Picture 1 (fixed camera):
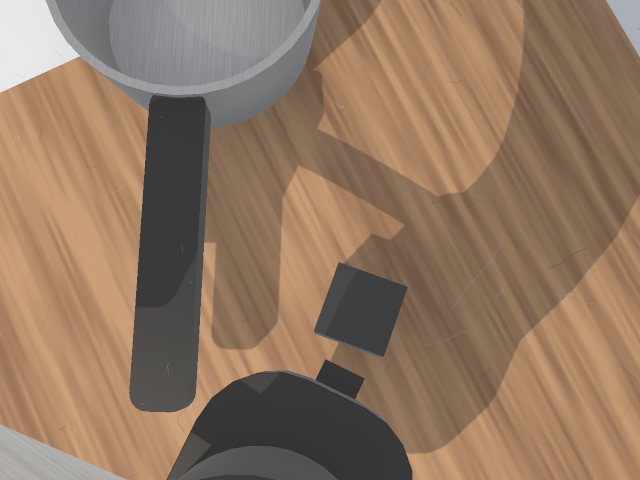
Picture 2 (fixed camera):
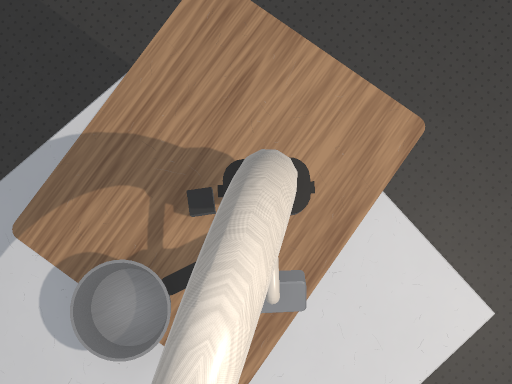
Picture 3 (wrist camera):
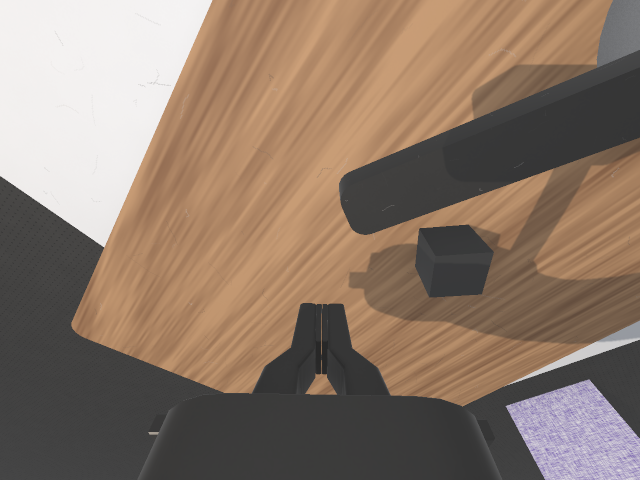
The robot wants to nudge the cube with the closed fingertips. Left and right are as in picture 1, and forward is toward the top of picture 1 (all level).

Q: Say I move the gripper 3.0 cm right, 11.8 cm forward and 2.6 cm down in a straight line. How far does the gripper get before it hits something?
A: All the way
